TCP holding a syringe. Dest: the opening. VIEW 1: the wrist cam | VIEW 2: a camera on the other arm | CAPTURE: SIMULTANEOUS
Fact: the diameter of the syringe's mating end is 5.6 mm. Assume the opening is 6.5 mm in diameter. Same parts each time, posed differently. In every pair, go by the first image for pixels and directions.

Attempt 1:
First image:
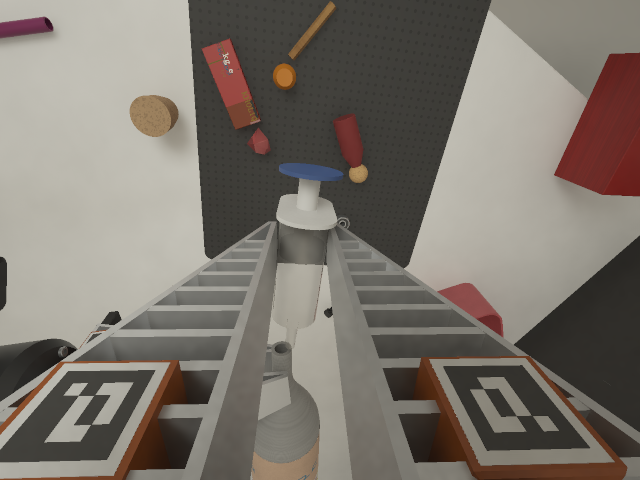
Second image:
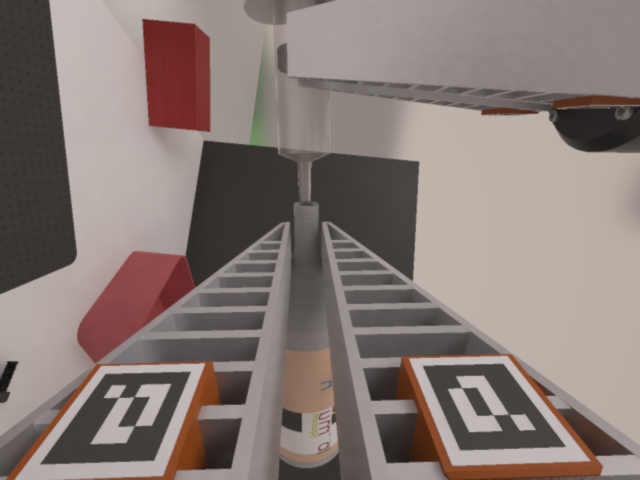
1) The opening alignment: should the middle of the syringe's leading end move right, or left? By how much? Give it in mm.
Left, 4.0 mm

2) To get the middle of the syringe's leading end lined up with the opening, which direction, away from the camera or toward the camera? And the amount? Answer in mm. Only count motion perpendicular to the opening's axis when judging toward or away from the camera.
Toward, 0.7 mm

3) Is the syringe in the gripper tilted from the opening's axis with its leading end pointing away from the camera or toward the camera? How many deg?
Toward, 1 degree

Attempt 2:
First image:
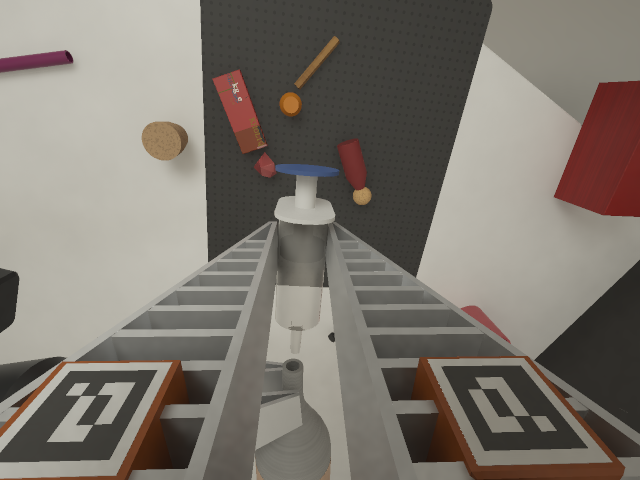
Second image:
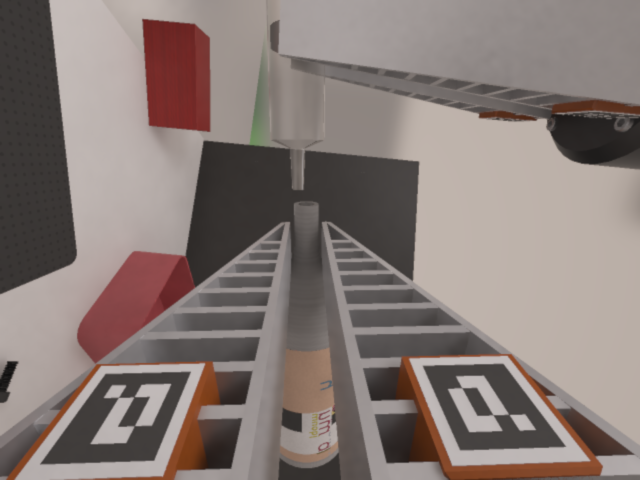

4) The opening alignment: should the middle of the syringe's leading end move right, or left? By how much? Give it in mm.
Left, 1.1 mm

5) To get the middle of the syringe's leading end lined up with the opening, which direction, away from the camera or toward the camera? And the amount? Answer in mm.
Toward, 3.4 mm

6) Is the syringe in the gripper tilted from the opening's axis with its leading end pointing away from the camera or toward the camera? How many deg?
0 degrees
